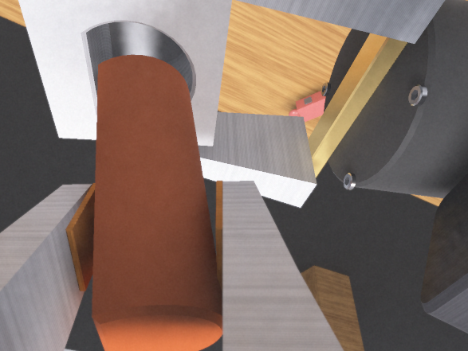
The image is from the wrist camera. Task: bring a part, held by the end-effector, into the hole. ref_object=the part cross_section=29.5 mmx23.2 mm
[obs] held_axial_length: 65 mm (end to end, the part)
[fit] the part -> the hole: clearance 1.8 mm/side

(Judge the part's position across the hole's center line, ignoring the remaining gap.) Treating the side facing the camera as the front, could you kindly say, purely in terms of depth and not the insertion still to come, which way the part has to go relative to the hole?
Toward the front
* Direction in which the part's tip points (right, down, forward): [-0.10, -0.81, 0.58]
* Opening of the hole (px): x=130, y=80
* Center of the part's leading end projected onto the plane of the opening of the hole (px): x=136, y=91
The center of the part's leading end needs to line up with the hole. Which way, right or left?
Left
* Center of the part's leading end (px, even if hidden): x=135, y=98
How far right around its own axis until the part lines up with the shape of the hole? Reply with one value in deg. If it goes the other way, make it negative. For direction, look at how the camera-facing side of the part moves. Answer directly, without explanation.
-1
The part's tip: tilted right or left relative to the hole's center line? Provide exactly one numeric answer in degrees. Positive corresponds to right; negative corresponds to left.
-8
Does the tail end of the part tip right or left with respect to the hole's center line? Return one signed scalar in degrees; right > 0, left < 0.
8
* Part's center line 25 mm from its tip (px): x=138, y=169
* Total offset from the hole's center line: 0.4 cm
